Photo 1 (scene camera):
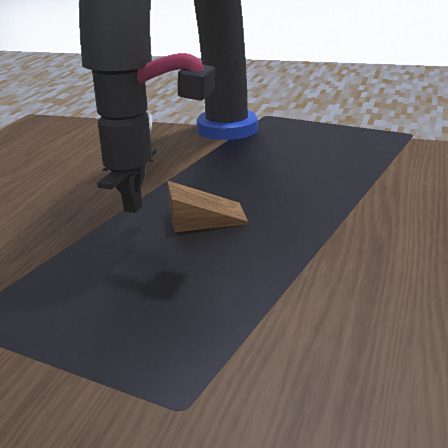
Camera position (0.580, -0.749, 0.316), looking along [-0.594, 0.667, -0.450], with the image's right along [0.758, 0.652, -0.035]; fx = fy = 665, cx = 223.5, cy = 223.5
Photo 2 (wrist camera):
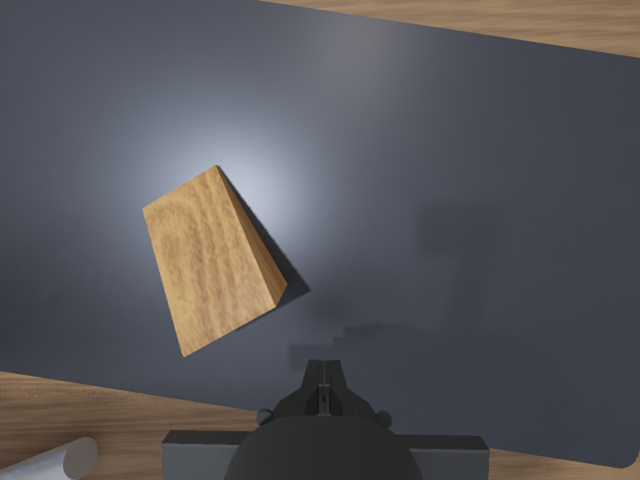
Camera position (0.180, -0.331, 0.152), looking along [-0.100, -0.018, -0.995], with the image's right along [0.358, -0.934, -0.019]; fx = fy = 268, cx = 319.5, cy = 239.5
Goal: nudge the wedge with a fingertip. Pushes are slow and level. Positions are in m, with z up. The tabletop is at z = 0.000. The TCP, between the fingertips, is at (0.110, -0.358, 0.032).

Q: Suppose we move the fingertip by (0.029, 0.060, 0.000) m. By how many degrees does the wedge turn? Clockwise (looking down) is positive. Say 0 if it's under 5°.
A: -18
